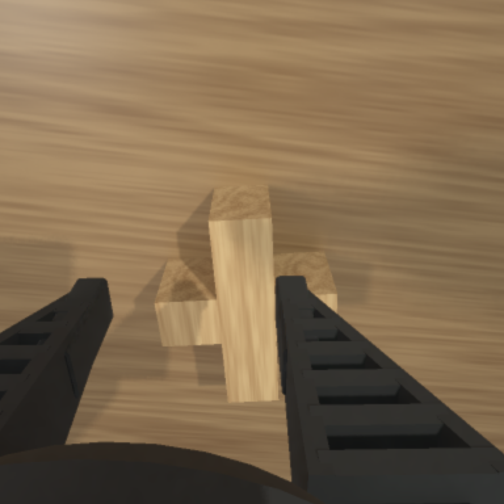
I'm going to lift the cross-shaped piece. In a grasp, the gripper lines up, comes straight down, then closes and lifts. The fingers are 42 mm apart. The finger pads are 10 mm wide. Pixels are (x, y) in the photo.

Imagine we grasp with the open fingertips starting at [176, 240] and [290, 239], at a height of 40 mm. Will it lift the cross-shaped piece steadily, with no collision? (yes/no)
no
